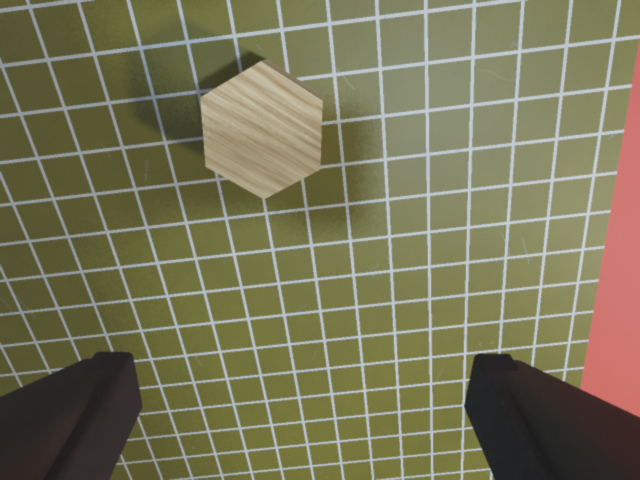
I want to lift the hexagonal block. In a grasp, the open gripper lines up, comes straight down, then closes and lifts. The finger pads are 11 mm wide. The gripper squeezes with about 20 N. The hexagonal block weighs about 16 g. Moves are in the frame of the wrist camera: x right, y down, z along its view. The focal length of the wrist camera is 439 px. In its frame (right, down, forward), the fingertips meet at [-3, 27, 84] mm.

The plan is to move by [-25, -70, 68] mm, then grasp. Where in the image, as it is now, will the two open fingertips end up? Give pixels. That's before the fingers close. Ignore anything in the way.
[148, 115] and [330, 118]

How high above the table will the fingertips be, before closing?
10 mm

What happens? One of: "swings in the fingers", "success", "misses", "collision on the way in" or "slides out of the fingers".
success
